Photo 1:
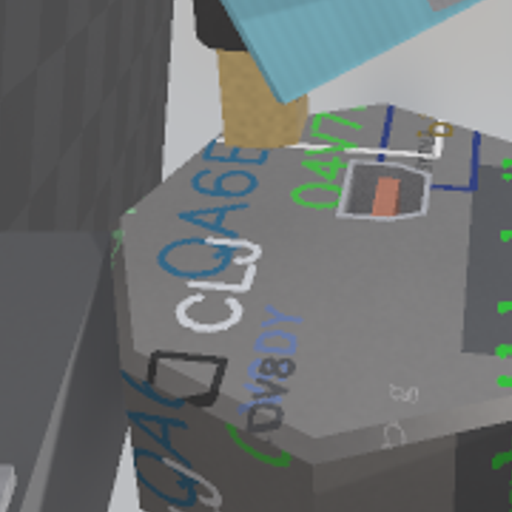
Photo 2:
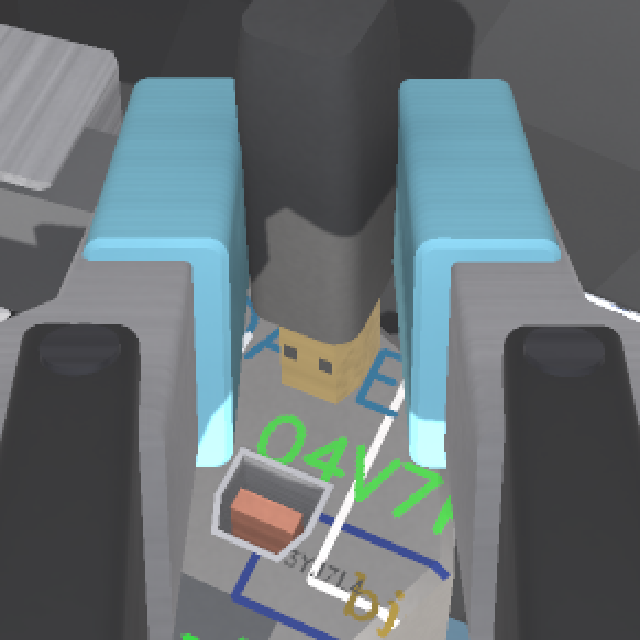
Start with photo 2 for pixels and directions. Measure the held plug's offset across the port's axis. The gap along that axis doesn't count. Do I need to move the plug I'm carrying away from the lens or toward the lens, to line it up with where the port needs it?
I need to move it toward the lens.
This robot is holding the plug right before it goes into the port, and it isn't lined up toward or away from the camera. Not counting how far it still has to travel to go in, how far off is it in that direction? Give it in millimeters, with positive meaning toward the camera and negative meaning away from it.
-11 mm
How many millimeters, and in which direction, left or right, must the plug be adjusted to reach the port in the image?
6 mm, left
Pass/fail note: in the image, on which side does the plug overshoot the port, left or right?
Right
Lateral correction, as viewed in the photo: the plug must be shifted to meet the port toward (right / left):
Left
